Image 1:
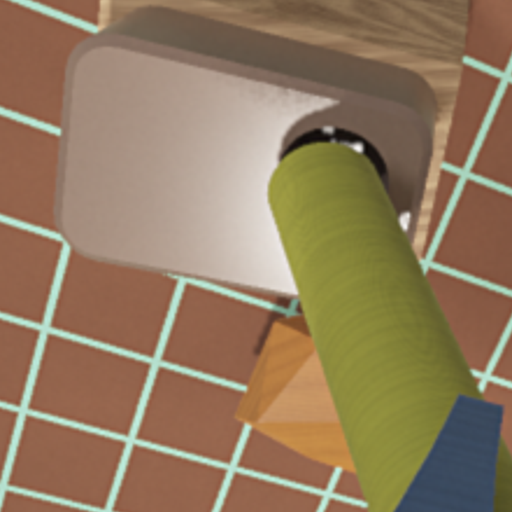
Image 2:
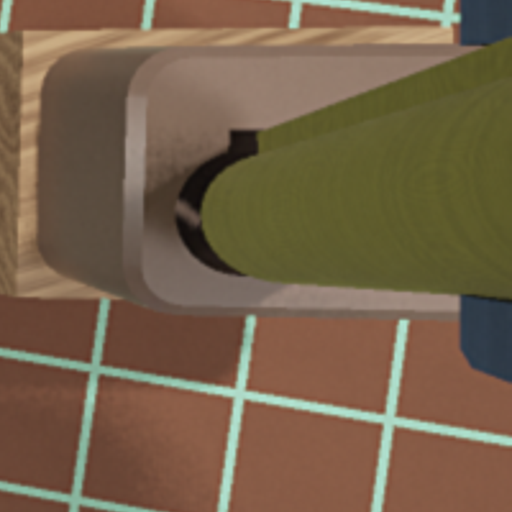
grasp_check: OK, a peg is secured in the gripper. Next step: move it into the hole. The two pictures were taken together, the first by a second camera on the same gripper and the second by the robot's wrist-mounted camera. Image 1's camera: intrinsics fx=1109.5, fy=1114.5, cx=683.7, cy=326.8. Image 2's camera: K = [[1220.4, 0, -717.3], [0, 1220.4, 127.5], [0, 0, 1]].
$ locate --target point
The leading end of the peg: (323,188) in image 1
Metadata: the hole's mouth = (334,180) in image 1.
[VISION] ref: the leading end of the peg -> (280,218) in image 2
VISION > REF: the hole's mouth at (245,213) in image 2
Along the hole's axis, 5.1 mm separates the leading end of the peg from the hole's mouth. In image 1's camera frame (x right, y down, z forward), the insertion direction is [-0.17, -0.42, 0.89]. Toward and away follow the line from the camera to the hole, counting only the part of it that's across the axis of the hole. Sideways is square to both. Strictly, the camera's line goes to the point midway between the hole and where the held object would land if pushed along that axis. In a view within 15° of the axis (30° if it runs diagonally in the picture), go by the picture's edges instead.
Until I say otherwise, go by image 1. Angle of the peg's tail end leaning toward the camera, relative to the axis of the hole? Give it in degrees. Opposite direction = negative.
-6
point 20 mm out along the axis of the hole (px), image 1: (318,224)
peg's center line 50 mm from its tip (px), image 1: (408,400)
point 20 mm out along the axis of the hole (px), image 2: (356,235)
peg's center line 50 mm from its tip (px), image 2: (426,201)
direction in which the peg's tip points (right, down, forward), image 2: [0.46, 0.09, 0.88]
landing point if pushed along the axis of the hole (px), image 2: (254,213)
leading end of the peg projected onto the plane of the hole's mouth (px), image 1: (327,178)
